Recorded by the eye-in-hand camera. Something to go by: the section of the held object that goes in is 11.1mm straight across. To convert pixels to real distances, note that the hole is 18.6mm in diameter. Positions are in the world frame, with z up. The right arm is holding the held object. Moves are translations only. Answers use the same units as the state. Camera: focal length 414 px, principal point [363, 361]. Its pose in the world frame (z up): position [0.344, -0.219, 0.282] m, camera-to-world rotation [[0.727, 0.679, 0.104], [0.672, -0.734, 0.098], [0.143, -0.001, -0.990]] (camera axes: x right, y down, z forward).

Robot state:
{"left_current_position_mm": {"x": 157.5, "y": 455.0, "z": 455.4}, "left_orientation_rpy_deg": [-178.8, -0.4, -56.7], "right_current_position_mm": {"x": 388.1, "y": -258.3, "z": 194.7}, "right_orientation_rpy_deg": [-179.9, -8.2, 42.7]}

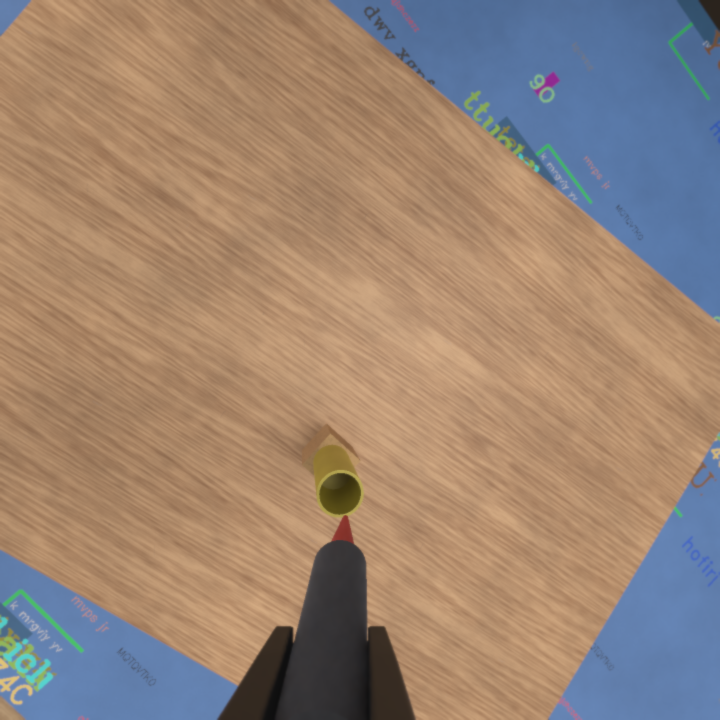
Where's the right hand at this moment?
{"x": 388.1, "y": -258.3, "z": 194.7}
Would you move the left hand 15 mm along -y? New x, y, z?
{"x": 157.5, "y": 440.0, "z": 455.4}
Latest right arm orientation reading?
[-179.9, -8.2, 42.7]
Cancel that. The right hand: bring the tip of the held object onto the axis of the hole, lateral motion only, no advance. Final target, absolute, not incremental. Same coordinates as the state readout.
{"x": 386.7, "y": -256.8, "z": 194.7}
